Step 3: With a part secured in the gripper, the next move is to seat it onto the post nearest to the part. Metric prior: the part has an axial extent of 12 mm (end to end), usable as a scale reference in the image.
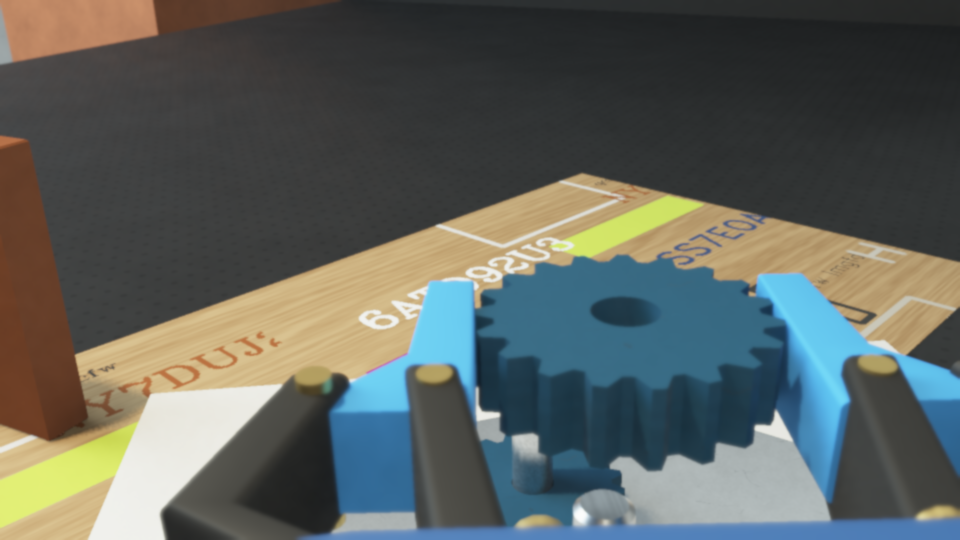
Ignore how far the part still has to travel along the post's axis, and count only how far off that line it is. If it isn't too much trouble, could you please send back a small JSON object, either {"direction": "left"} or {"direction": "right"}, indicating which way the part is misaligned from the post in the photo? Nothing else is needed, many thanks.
{"direction": "right"}

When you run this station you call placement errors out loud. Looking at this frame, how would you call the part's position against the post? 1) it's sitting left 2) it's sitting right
2

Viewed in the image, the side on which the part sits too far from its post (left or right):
Right

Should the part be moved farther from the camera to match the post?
No

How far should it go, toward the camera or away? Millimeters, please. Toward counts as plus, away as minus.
+2 mm
